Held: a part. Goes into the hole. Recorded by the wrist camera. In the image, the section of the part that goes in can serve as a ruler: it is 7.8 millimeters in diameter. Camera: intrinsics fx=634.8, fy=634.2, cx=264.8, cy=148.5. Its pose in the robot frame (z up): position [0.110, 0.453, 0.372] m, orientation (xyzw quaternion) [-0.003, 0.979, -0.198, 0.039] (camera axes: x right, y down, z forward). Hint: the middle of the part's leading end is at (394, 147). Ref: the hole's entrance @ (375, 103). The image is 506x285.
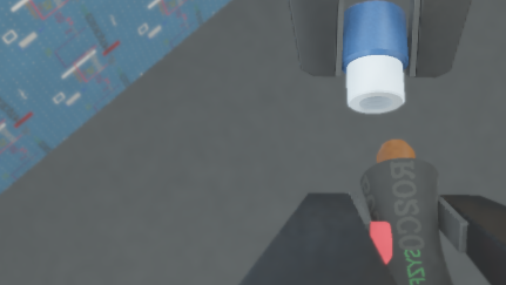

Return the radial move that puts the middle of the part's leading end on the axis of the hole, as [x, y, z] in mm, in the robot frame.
[1.9, -0.9, -14.5]

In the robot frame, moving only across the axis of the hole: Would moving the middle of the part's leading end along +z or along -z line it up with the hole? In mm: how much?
14.5 mm -z

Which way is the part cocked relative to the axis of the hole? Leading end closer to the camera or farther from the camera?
Farther

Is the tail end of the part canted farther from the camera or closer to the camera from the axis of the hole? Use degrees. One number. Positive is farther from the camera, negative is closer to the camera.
-18

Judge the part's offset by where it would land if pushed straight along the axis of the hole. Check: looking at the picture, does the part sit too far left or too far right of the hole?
Too far right

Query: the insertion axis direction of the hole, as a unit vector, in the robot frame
[0.00, -1.00, 0.06]

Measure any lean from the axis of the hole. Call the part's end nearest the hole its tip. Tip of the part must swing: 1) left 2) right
2

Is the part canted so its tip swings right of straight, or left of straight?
Left

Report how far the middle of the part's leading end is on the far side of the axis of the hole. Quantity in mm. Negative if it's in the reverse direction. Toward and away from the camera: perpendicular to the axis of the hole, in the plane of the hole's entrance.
-14.2

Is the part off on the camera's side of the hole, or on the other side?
the camera's side

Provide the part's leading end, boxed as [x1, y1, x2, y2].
[381, 139, 407, 155]

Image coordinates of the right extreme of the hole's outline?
(393, 102)

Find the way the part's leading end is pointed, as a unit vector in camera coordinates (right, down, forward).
[0.01, -0.80, 0.61]

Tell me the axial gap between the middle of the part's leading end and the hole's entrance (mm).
16.5

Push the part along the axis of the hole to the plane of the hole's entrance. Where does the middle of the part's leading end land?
(390, 76)

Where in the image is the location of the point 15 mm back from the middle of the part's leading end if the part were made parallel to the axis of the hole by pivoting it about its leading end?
(398, 216)
